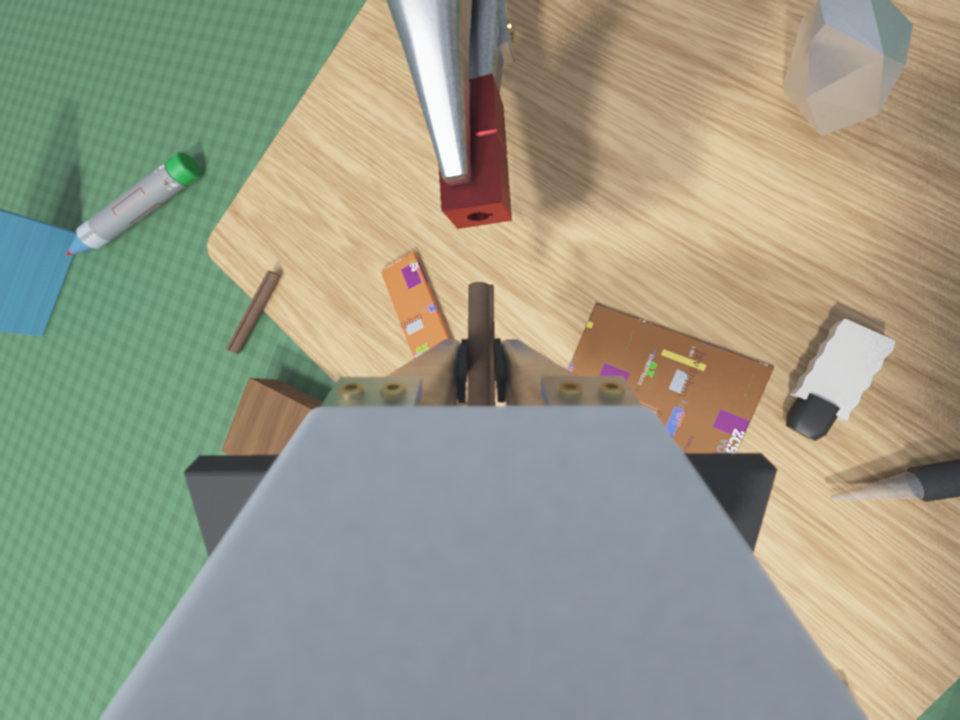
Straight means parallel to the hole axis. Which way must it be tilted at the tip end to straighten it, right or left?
left

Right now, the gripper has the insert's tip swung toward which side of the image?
Right

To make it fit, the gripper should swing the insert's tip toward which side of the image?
Left

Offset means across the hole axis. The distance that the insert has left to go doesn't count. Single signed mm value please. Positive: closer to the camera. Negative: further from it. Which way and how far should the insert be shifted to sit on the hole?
-5.5

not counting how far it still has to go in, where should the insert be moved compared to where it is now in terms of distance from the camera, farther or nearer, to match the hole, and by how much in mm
farther, 5.5 mm

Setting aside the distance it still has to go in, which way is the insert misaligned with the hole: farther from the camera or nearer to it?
Nearer

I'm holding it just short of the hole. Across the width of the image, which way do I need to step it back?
To the right.

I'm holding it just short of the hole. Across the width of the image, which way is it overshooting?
To the left.

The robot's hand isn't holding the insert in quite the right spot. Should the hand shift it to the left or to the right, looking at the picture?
It should shift it to the right.

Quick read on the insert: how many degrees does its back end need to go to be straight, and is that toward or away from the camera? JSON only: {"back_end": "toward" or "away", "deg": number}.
{"back_end": "away", "deg": 12.2}
